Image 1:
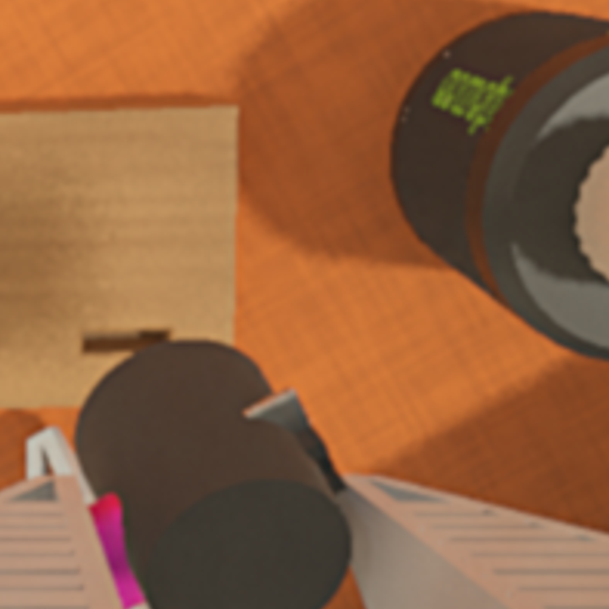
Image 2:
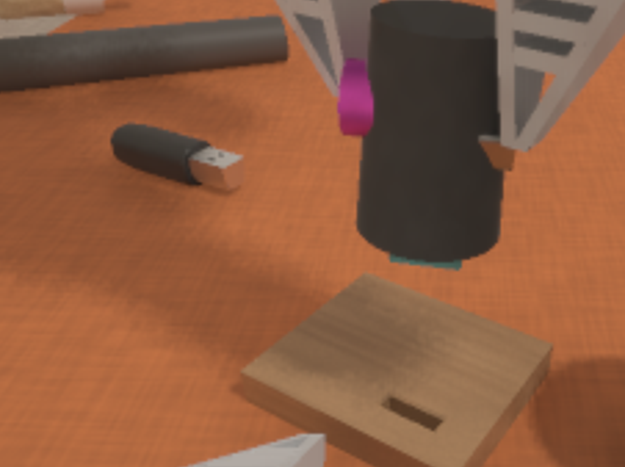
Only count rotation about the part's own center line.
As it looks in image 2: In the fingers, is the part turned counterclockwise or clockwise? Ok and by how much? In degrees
27° counterclockwise
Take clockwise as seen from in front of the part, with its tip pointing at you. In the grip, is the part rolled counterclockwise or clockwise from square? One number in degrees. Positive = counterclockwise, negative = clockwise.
-27
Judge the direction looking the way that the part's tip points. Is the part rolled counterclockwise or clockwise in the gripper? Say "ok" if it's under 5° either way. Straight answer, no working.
Counterclockwise
